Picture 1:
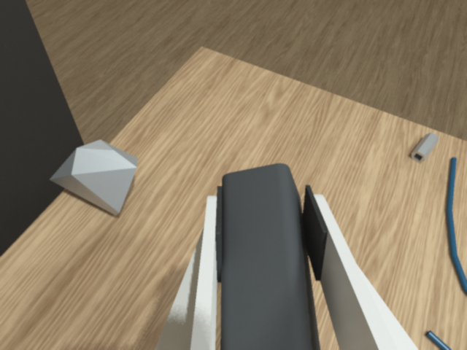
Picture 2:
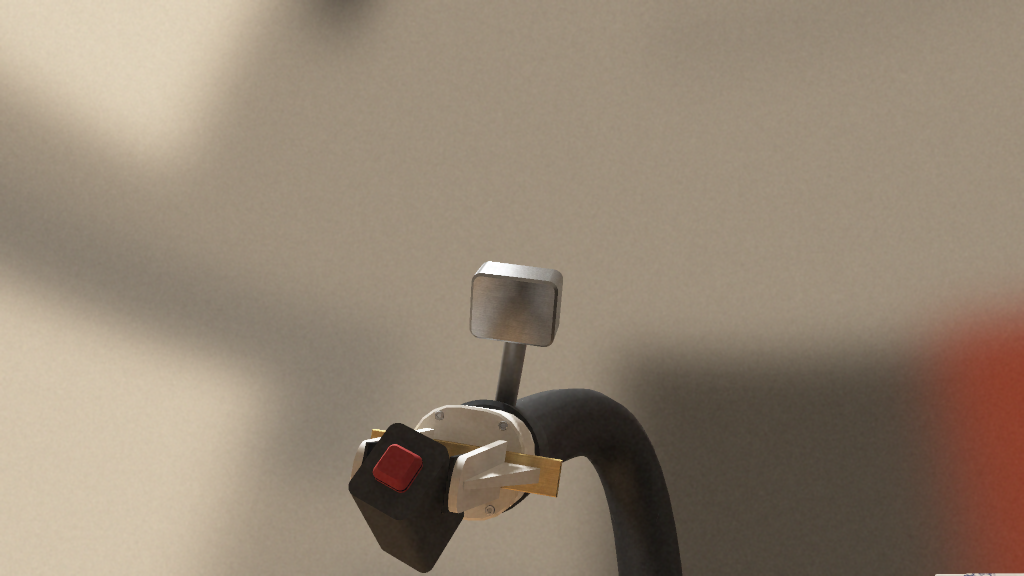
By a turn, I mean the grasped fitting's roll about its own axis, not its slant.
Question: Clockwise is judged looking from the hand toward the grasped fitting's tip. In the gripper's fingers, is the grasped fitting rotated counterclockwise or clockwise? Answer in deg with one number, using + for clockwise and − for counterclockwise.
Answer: -19

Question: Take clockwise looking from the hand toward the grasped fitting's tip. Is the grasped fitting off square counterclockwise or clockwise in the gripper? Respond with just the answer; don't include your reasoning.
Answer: counterclockwise

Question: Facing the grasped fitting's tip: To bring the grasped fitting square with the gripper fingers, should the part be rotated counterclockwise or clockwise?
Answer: counterclockwise
